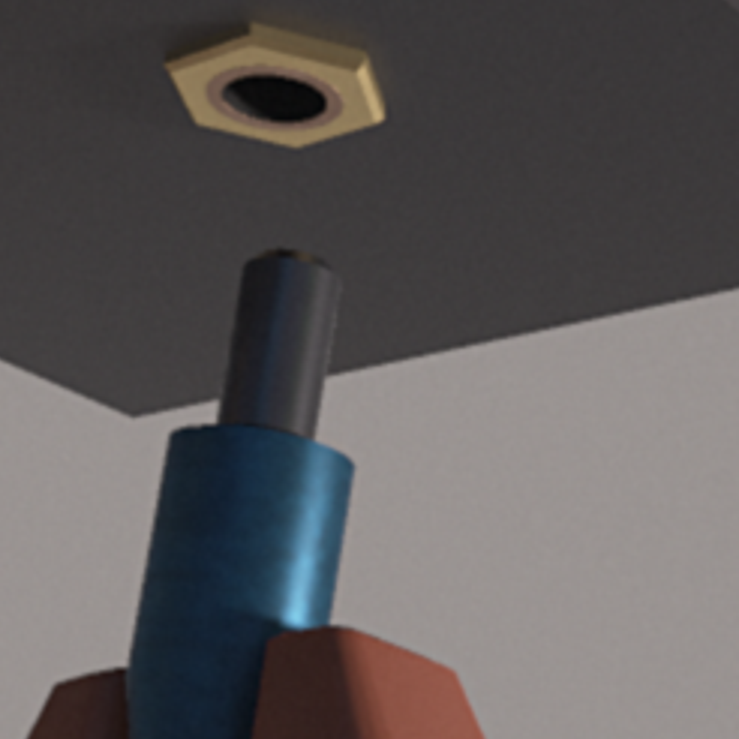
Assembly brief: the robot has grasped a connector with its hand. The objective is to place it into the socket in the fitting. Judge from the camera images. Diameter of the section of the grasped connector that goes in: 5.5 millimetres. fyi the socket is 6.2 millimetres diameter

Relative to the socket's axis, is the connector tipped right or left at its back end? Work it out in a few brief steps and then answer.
Leading end at (294, 261)
20 mm back along its center line: (234, 614)
If it were straight, that would be at (257, 612)
The difference has a component of 22.4 px left
At about 18.94 px/mm, that's 22.4 / 18.94 = 1.2 mm
Its back end leans asin(1.2 / 20) = 3° that way, so its leading end points right
So: left
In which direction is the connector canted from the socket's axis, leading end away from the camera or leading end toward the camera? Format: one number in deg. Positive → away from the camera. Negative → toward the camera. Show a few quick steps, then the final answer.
Leading end at (294, 261)
20 mm back along its center line: (234, 614)
If it were straight, that would be at (257, 612)
The difference has a component of 6.8 px away from the camera
At about 4.72 px/mm, that's 6.8 / 4.72 = 1.4 mm
Its back end leans asin(1.4 / 20) = 4° that way, so its leading end points toward the camera
So: -4
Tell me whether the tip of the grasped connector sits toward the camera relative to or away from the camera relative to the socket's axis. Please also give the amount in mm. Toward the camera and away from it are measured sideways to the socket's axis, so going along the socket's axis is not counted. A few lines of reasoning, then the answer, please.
Leading end at (294, 261), socket at (274, 98)
Gap along the axis ≈ 10.7 mm
Pushed straight in, it lands at (312, 86)
Its miss has a component of 16.3 px toward the camera
Scale that way ≈ 8.12 px/mm
Offset = 16.3 / 8.12 = 2.0 mm
So: toward, 2.0 mm
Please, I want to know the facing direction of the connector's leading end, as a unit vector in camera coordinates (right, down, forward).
[0.16, -0.96, 0.22]
